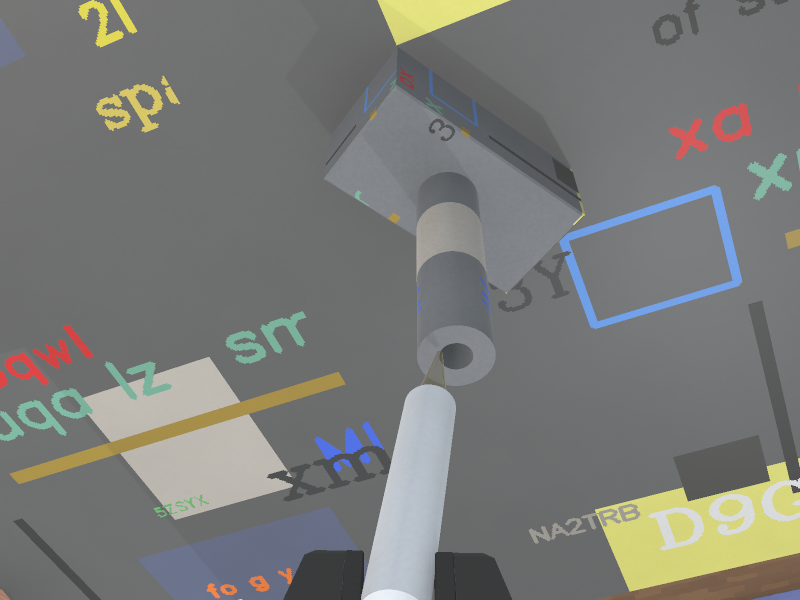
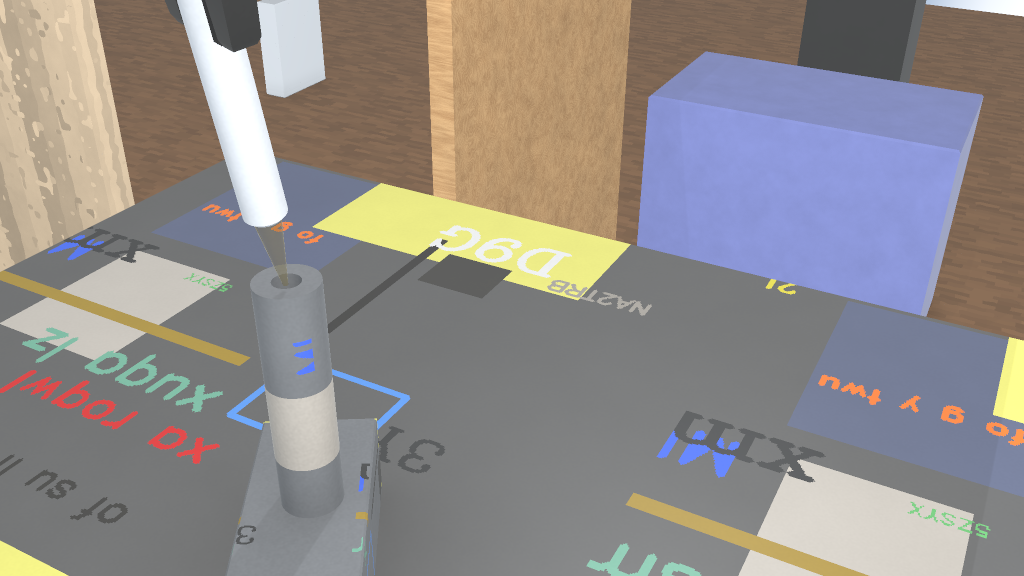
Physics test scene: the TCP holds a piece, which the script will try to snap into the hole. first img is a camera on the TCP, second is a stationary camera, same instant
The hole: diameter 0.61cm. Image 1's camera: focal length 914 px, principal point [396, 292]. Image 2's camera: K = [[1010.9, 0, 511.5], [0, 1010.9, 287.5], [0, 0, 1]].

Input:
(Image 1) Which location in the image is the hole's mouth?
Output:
[456, 356]

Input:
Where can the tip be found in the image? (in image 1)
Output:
[439, 353]

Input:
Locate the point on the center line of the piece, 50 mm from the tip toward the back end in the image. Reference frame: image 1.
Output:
[406, 542]

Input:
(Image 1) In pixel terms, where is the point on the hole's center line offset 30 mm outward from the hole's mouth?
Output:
[463, 482]

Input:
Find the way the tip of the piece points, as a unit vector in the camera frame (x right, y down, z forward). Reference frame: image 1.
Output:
[0.13, -0.43, 0.90]

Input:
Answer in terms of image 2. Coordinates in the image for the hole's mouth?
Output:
[286, 281]

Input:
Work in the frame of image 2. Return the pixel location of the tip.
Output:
[285, 284]

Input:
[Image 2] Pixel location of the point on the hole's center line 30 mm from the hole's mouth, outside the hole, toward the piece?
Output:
[269, 139]

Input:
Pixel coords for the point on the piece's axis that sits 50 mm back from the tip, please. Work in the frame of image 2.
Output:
[220, 53]

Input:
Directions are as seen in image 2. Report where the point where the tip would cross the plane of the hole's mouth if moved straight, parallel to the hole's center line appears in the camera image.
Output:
[286, 289]

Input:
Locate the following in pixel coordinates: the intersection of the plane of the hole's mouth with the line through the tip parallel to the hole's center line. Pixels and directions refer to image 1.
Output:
[439, 348]

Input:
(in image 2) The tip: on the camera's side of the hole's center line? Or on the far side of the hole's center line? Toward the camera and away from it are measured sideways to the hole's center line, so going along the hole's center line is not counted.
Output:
Camera's side

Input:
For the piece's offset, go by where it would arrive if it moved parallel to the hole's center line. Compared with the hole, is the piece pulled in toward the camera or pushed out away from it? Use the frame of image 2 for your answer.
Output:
Pulled in

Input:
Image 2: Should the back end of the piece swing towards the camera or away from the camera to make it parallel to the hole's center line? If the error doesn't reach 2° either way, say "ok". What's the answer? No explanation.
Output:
Away

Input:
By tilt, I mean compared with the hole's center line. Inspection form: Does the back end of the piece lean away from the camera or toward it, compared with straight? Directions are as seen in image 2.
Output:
The back end leans 10° toward the camera.

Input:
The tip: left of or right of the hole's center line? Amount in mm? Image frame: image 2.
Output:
Left, 0.3 mm

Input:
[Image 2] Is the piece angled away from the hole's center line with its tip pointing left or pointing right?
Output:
Right
